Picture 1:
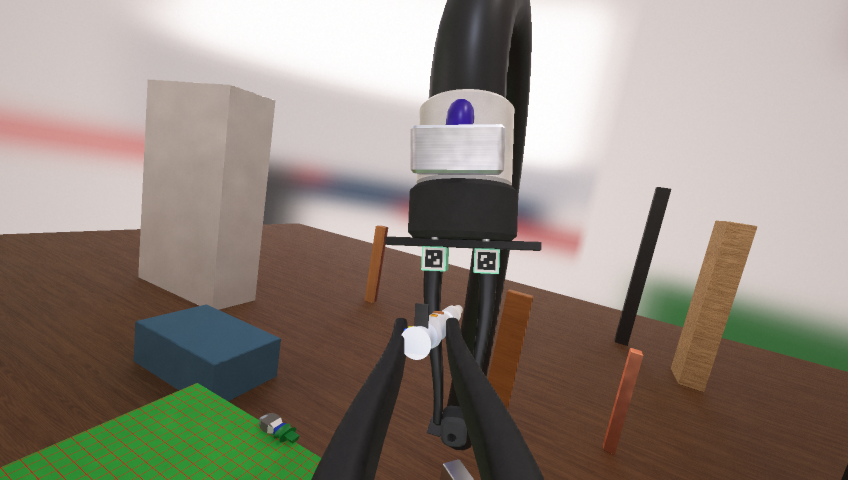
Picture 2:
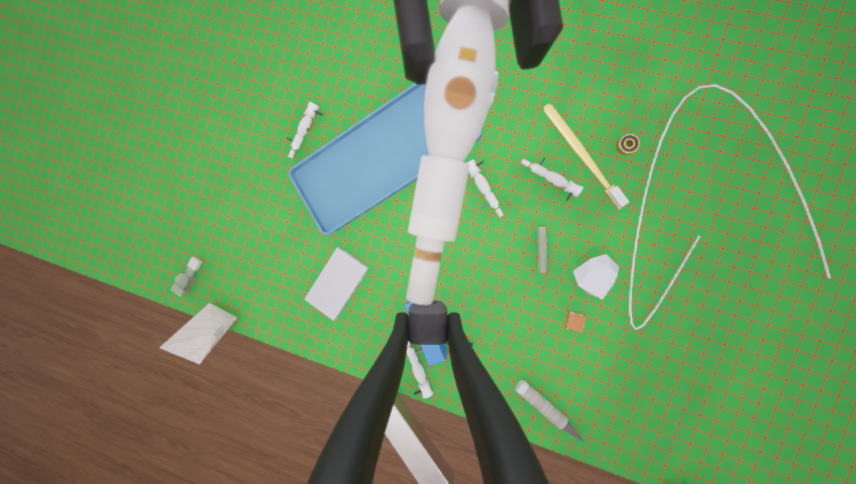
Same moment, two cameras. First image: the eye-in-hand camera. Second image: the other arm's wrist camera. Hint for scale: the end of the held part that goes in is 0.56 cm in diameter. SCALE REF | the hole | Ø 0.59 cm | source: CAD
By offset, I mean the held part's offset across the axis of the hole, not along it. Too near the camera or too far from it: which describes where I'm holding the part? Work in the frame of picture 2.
Too near the camera.

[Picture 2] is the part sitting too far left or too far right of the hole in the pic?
too far left

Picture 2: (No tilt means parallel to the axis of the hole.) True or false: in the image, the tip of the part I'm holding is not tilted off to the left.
False

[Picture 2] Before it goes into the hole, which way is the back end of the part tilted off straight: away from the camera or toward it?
The back end is tilted 4.7° toward the camera.

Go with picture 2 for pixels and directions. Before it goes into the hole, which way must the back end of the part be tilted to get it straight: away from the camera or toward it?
The back end must be tilted 4.7° away from the camera.

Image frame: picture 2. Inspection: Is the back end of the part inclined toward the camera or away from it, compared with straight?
The back end is inclined 4.7° toward the camera.
